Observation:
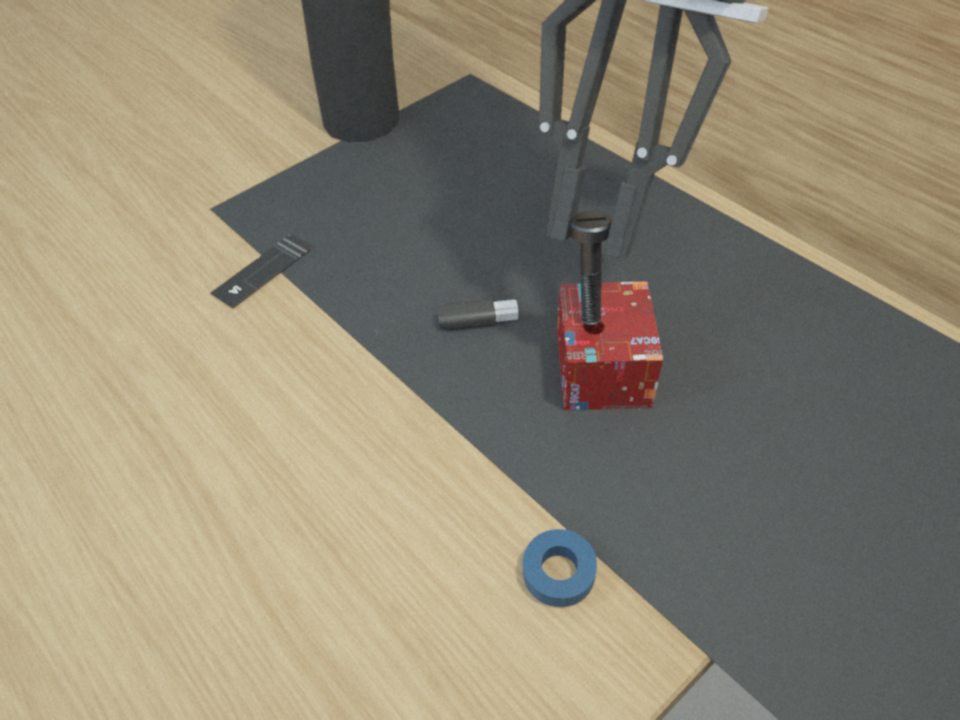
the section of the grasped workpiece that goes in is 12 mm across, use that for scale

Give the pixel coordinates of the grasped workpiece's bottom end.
(591, 319)

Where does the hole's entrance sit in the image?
(593, 326)

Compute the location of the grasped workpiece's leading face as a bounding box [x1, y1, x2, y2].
[581, 313, 601, 324]

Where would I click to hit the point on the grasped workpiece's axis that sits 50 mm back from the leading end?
(591, 244)

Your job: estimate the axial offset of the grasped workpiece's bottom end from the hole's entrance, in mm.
4 mm

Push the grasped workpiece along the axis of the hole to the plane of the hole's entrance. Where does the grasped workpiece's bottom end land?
(590, 323)

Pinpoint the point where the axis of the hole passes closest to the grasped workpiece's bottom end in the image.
(594, 322)

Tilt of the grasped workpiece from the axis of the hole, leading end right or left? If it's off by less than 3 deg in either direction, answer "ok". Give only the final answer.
Right

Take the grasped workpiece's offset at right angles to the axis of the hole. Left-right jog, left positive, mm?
-2 mm

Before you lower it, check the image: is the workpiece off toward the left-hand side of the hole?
Yes

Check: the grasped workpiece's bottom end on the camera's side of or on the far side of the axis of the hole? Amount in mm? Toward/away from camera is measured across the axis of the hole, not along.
Far side, 2 mm

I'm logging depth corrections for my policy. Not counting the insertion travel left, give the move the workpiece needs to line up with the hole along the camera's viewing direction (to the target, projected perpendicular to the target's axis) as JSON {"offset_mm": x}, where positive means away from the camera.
{"offset_mm": -2}

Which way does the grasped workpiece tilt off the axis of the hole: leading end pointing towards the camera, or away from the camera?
Towards

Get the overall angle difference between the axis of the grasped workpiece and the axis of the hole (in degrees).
12.0 deg
